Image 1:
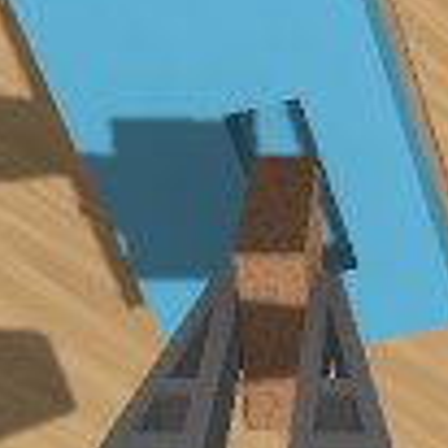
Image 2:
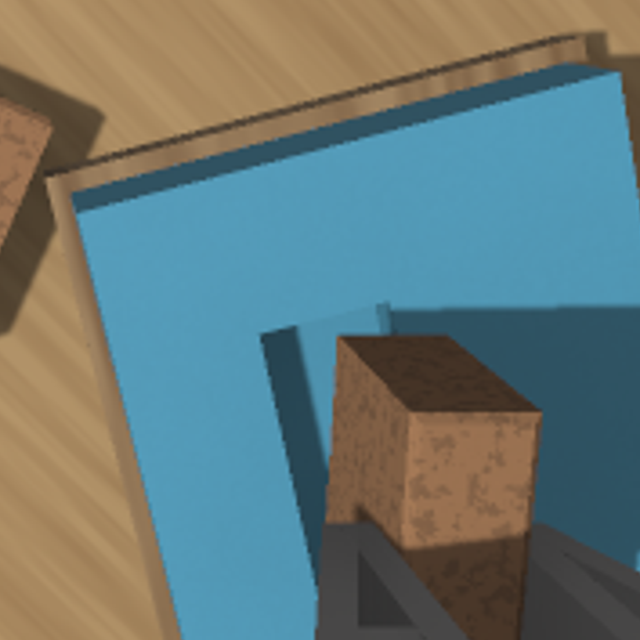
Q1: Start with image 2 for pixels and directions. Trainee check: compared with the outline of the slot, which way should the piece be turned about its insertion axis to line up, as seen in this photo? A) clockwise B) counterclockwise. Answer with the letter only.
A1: B
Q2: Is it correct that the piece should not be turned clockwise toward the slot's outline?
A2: Yes
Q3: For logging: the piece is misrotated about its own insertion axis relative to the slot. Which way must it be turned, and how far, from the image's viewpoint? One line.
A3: counterclockwise 14.8 degrees
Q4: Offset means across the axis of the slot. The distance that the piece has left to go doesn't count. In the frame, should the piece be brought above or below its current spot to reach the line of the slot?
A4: Below
